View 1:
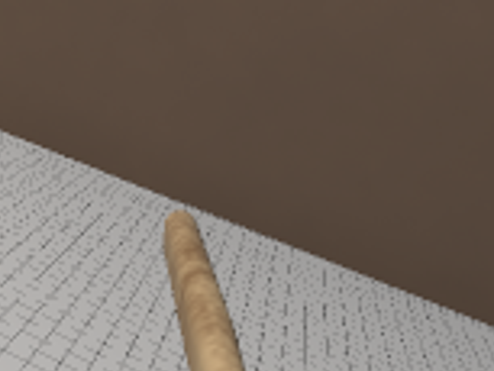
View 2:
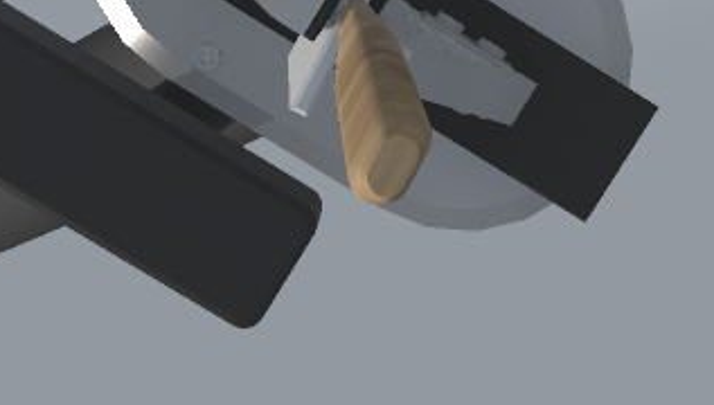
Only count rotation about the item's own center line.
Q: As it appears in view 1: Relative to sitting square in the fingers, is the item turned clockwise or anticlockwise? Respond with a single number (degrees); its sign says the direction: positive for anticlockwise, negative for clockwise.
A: -3

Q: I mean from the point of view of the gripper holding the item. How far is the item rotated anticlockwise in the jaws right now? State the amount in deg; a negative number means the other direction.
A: -3

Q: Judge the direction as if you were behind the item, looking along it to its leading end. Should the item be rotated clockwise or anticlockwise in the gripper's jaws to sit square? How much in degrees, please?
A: 3° anticlockwise

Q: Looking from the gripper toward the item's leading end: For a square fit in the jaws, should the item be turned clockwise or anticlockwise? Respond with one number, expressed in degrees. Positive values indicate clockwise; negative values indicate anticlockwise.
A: -3
